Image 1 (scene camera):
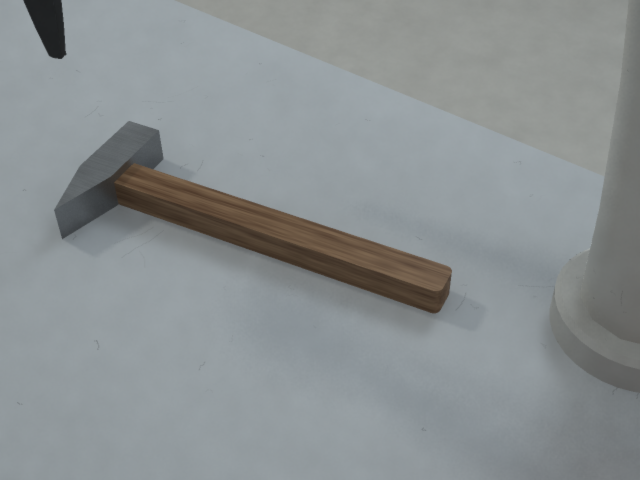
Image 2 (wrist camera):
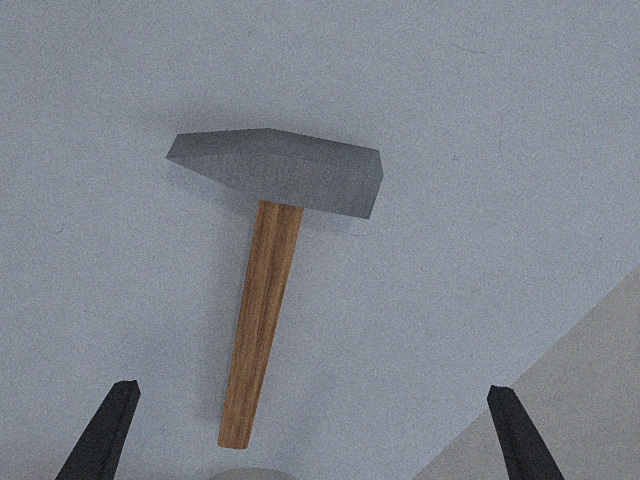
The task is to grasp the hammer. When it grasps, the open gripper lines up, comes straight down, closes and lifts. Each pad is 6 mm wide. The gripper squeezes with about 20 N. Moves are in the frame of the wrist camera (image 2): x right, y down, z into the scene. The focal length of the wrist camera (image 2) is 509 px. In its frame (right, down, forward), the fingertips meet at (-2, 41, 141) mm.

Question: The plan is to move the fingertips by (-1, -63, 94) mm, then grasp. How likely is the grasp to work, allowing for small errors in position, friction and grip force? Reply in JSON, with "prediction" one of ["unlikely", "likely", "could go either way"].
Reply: {"prediction": "likely"}
